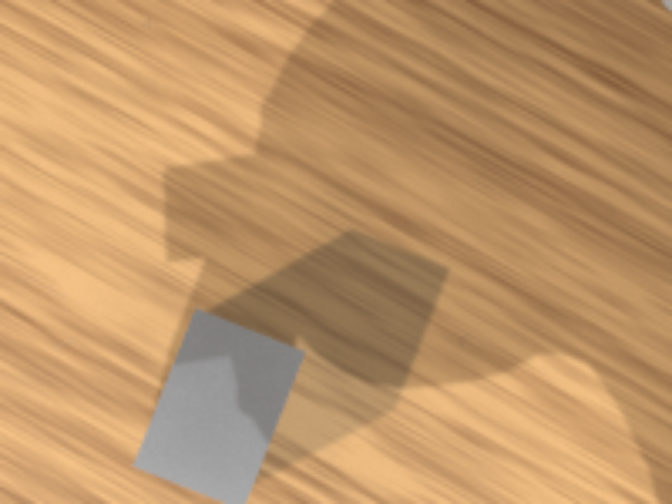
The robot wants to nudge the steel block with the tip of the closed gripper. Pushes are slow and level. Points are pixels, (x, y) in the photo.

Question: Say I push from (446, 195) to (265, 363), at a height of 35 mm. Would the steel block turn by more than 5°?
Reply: No
